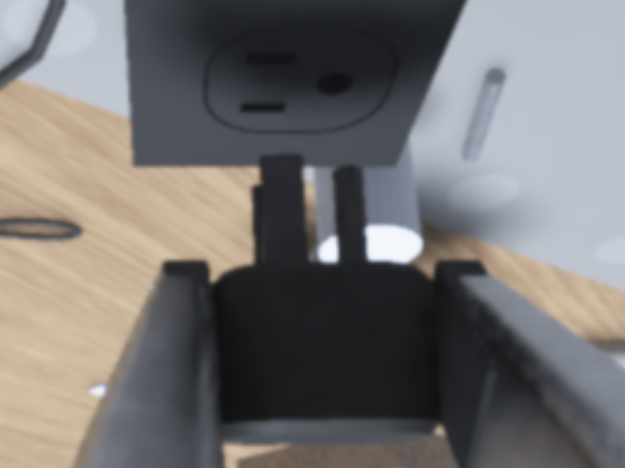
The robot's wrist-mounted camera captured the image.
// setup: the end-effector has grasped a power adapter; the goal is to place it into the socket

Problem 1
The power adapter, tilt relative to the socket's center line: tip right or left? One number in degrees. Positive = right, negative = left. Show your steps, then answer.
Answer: Tip at (309, 170)
30 mm back along its center line: (318, 364)
If it were straight, that would be at (322, 354)
The difference has a component of 3.8 px left
At about 7.07 px/mm, that's 3.8 / 7.07 = 0.5 mm
Its back end leans asin(0.5 / 30) = 1° that way, so its tip points right
=> 1
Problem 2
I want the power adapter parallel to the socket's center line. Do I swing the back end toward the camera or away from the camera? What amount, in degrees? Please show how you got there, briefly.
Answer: If it were straight, the power adapter would be seen about 59° from end-on
It's seen about 70° from end-on
Its back end leans 70 - 59 = 11° away from the camera, so its tip points toward the camera
=> 11° toward
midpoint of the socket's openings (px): (298, 84)
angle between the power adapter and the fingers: 47°
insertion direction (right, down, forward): [0.00, -0.92, 0.39]
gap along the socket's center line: 17.1 mm
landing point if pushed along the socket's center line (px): (302, 77)
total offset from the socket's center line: 1.8 mm
